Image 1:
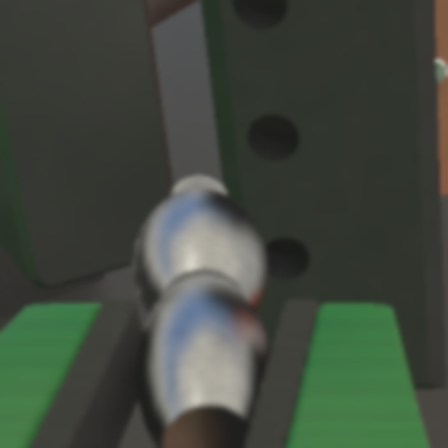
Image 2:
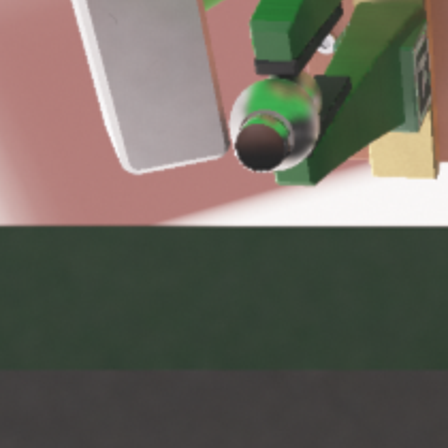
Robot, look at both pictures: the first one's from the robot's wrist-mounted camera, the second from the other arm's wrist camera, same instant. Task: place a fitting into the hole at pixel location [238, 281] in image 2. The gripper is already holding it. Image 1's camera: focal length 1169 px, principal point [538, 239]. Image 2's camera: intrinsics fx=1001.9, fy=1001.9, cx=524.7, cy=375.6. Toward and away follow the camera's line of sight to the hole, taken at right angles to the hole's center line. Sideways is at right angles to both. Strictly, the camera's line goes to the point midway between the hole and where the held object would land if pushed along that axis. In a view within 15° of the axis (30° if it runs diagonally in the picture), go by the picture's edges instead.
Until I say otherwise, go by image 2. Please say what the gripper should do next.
Tilt the fitting's back end 10.9° nearer to the camera, pivoting on its tip. Shift the fitting 4.9 mm to the right and 2.8 mm further from the camera. Then slide it straight in.
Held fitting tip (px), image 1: [199, 203]
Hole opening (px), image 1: [273, 138]
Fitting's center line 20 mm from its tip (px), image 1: [201, 277]
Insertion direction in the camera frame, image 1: [-0.13, -0.44, 0.89]
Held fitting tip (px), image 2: [259, 148]
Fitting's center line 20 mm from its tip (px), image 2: [278, 119]
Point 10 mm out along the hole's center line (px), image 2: [263, 237]
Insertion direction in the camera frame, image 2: [0.00, 0.52, -0.85]
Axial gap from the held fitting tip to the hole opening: 21.9 mm
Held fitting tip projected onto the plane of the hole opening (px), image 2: [203, 228]
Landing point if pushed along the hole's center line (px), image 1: [223, 120]
